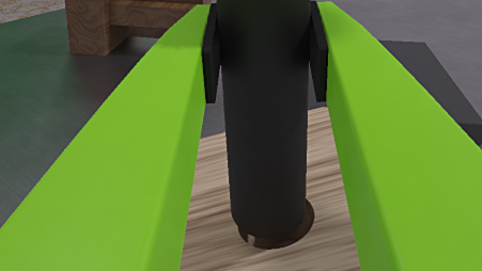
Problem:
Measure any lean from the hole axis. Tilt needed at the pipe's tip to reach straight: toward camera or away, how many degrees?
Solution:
Toward, 8°
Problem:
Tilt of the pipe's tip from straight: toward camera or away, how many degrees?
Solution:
Away, 8°
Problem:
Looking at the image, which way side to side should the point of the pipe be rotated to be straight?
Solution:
Right
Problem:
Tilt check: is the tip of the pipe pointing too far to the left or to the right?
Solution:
left
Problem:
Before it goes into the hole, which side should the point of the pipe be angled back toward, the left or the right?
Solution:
It should be angled back toward the right.
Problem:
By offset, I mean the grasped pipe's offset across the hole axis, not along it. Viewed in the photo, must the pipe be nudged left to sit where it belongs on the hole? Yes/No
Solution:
No
